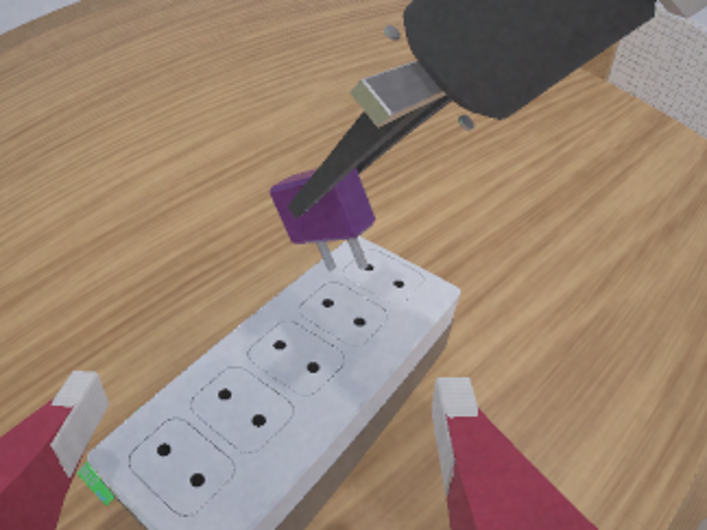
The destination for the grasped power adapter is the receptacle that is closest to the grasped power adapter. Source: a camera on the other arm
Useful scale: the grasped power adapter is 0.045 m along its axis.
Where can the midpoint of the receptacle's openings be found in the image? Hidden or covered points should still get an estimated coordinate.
(343, 312)
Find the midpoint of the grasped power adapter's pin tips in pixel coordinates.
(347, 268)
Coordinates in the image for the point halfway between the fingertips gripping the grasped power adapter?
(313, 199)
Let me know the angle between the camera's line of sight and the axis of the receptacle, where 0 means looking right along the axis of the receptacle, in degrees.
44°
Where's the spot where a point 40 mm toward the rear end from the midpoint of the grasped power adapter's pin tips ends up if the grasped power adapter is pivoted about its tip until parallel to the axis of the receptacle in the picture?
(356, 190)
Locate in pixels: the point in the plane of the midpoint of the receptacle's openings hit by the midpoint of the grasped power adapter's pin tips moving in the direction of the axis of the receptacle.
(343, 312)
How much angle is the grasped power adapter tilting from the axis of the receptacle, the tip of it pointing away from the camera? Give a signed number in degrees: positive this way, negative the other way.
-19
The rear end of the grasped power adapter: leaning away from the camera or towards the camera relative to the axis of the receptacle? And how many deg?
away, 19°
